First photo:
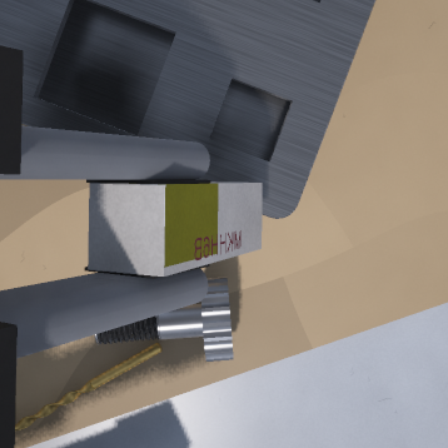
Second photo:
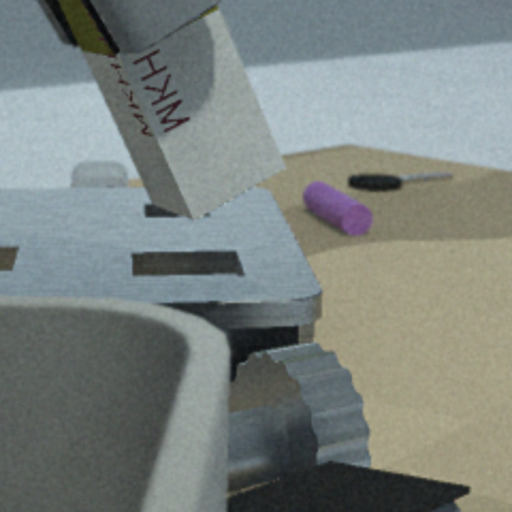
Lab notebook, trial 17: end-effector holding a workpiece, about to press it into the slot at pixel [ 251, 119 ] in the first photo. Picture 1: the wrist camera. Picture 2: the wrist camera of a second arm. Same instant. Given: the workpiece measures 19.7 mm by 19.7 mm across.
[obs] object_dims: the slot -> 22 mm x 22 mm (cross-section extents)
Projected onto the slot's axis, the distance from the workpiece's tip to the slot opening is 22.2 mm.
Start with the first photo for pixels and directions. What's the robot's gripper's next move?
Tilt the workpiece's tail end 25 deg right and 3 deg down in the image, pivoting on its tip. Roll it 20 deg clockwise, as seen from its tail end. Move the workpiece 7 mm right and 30 mm up in the image. Then guide it straight in.
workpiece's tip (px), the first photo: [231, 214]
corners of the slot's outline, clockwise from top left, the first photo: [232, 77], [293, 101], [269, 161], [209, 138]
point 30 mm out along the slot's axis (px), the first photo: [256, 115]
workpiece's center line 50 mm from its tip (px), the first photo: [147, 225]
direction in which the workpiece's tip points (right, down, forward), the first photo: [0.41, 0.03, 0.91]
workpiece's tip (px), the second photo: [218, 186]
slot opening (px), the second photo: [186, 264]
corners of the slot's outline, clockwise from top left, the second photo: [131, 252], [236, 250], [245, 276], [132, 279]
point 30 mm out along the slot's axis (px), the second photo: [189, 120]
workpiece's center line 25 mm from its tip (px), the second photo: [165, 65]
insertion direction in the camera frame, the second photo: [-0.04, 0.99, 0.10]
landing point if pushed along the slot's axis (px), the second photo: [216, 303]
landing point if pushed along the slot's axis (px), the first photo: [230, 207]
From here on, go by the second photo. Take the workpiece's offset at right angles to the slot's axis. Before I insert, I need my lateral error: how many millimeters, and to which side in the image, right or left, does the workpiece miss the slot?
6 mm, right
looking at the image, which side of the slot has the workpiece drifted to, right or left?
right
